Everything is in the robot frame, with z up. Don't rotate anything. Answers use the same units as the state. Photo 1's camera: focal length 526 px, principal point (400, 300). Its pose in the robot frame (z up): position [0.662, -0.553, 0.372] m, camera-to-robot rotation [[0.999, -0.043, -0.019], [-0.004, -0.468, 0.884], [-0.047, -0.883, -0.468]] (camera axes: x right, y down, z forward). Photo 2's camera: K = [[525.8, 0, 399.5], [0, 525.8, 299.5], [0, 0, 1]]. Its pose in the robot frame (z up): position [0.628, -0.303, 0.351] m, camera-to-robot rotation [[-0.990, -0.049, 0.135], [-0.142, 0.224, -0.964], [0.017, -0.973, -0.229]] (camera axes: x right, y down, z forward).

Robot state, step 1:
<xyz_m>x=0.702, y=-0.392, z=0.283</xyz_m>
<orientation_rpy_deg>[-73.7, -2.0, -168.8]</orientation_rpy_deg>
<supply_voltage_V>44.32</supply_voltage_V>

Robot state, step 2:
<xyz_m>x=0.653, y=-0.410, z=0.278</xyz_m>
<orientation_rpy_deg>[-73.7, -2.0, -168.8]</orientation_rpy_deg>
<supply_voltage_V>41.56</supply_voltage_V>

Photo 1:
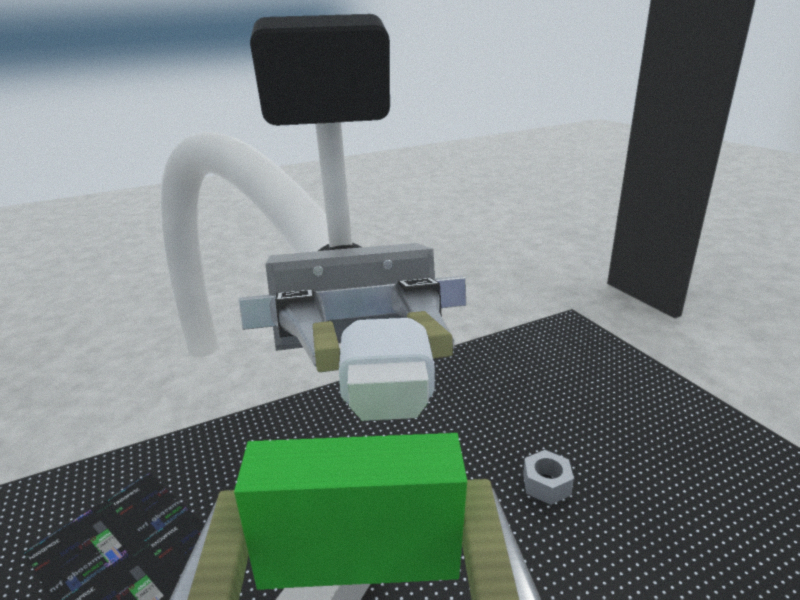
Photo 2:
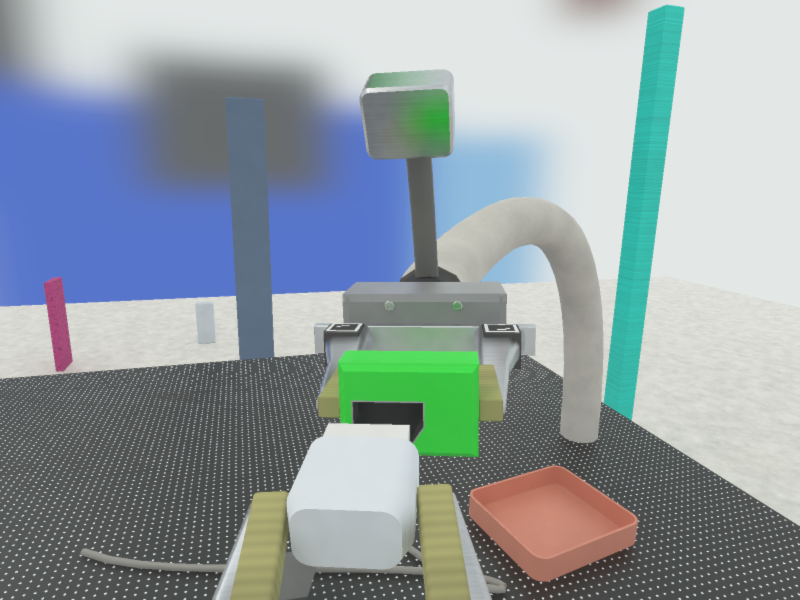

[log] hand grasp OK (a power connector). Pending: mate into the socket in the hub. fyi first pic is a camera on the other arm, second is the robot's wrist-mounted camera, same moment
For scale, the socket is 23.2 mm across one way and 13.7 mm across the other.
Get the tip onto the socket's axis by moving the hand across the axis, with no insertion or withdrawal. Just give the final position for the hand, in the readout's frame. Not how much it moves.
x=0.651, y=-0.410, z=0.273
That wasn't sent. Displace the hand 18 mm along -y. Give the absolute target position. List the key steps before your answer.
Now at x=0.653, y=-0.410, z=0.278
Move by x=0.000, y=-0.018, z=0.000
x: 0.653 + 0.000 = 0.653
y: -0.410 - 0.018 = -0.428
z: 0.278 + 0.000 = 0.278
Answer: x=0.653, y=-0.428, z=0.278
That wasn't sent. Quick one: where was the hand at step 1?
x=0.702, y=-0.392, z=0.283
